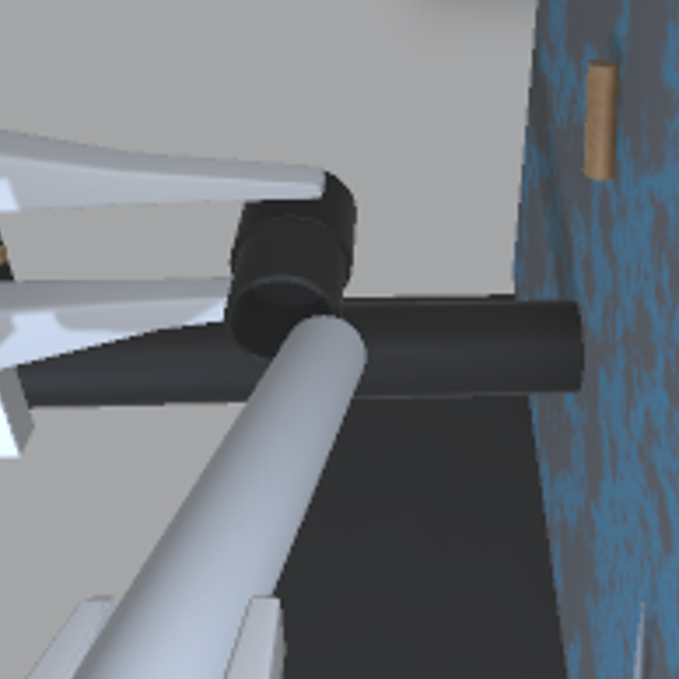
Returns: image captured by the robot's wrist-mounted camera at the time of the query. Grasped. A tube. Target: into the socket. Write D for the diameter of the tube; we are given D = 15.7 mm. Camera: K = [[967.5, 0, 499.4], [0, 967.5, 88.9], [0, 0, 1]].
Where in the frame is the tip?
(325, 354)
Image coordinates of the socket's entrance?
(281, 322)
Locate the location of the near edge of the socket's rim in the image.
(286, 282)
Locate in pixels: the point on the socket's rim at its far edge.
(277, 360)
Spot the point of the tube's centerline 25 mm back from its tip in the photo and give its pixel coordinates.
(293, 416)
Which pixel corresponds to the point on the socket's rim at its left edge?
(229, 317)
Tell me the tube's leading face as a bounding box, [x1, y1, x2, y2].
[284, 316, 365, 393]
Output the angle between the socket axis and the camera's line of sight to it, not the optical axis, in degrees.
41.5°
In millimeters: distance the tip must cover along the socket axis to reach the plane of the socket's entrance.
5.3 mm
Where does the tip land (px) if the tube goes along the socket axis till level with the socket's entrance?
(327, 335)
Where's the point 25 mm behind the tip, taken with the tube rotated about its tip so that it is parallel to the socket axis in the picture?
(313, 458)
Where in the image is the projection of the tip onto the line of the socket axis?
(278, 340)
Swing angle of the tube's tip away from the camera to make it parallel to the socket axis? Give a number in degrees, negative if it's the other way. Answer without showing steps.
-18.3
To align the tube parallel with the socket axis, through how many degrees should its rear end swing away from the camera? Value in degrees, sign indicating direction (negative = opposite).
18.3
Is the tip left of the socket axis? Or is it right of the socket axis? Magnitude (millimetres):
right, 9.0 mm
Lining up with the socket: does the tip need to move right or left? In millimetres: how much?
left, 9.0 mm
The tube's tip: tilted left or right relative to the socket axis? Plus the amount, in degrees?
right, 10.1°
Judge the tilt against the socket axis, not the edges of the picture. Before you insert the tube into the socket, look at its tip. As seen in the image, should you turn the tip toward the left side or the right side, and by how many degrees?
The left side, 10.1 degrees
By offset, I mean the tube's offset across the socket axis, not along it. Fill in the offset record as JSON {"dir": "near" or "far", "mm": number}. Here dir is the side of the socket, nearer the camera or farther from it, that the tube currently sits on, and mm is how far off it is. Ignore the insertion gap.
{"dir": "far", "mm": 2.4}
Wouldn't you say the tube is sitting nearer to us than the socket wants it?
No
